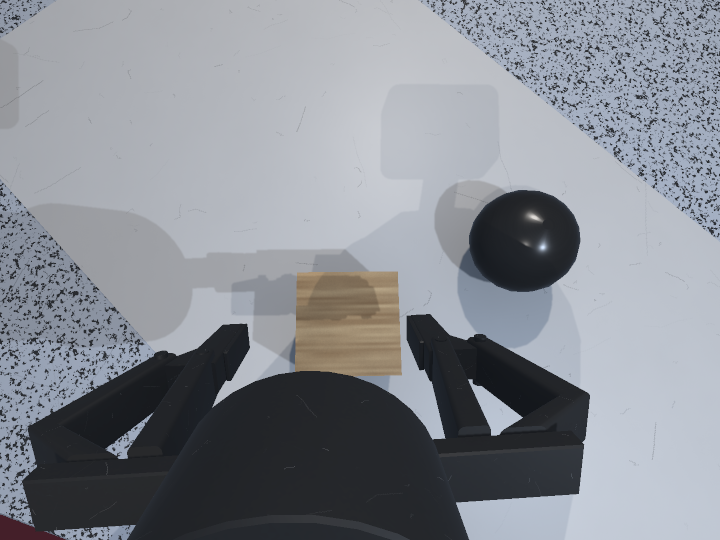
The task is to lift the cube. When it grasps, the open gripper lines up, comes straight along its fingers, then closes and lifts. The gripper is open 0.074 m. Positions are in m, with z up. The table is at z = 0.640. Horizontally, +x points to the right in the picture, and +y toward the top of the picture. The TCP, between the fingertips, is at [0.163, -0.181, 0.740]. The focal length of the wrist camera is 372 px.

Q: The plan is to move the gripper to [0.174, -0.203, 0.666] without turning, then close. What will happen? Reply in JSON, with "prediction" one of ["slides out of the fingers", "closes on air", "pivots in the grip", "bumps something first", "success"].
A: {"prediction": "success"}

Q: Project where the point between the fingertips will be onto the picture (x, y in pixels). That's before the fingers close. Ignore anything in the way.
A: [352, 370]
